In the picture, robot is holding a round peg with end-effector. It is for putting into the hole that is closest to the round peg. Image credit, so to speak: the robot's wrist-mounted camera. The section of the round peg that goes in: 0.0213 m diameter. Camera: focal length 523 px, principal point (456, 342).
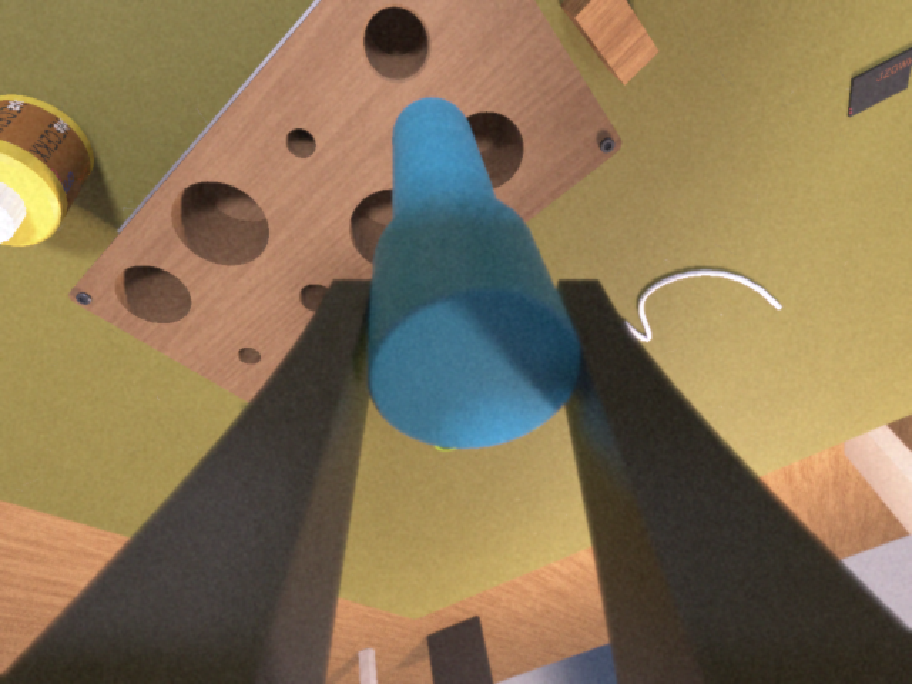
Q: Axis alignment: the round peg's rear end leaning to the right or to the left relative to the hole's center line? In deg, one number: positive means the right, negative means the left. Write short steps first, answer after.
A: Tip at (431, 137)
50 mm back along its center line: (446, 220)
If it were straight, that would be at (446, 220)
The difference has a component of 0.0 px to the right
At about 5.03 px/mm, that's 0.0 / 5.03 = 0.0 mm
Its rear end leans asin(0.0 / 50) = 0° that way
So: 0
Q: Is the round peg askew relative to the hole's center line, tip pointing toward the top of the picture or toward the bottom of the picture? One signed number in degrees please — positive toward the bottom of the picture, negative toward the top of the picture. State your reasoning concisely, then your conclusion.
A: Tip at (431, 137)
50 mm back along its center line: (446, 220)
If it were straight, that would be at (446, 220)
The difference has a component of 0.0 px toward the top of the picture
At about 4.65 px/mm, that's 0.0 / 4.65 = 0.0 mm
Its rear end leans asin(0.0 / 50) = 0° that way
So: 0
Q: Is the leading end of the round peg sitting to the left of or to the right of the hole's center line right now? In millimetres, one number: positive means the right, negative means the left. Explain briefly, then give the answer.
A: Tip at (431, 137), hole at (396, 45)
Gap along the axis ≈ 55.3 mm
Pushed straight in, it lands at (422, 85)
Its miss has a component of 23.8 px to the right
Scale that way ≈ 2.91 px/mm
Offset = 23.8 / 2.91 = 8.2 mm
So: 8.2
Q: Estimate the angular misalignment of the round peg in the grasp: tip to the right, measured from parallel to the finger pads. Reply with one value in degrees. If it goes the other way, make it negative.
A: -6
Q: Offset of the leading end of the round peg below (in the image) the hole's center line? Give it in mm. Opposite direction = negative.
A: 12.8
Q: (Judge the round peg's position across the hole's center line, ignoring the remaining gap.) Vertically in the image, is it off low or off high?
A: Low
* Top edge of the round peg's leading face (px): (430, 103)
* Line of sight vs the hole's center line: 10°
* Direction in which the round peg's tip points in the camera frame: [-0.10, -0.63, 0.77]
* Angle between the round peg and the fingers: 6°
